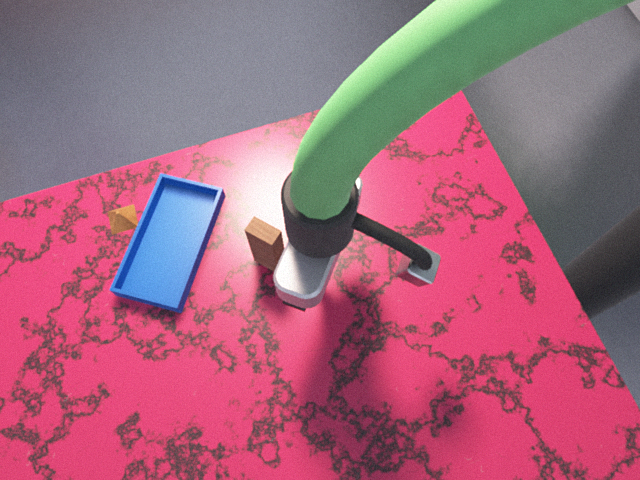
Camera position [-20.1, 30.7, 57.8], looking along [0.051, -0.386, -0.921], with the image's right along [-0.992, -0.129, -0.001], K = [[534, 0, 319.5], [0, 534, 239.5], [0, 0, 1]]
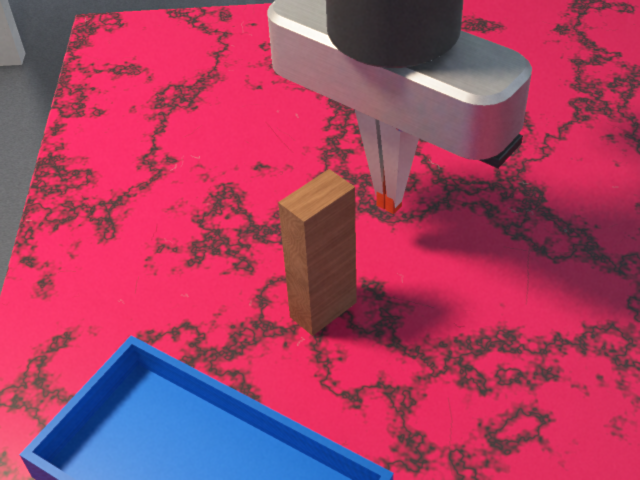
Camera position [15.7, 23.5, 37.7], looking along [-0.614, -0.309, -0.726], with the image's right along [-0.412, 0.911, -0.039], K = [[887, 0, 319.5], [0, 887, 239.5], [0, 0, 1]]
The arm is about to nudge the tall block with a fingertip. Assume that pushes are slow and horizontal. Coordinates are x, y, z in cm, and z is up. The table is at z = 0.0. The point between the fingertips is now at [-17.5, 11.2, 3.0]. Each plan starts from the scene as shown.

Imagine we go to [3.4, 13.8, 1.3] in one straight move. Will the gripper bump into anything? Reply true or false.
true

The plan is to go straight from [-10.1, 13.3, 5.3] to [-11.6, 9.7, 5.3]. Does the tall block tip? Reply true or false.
true
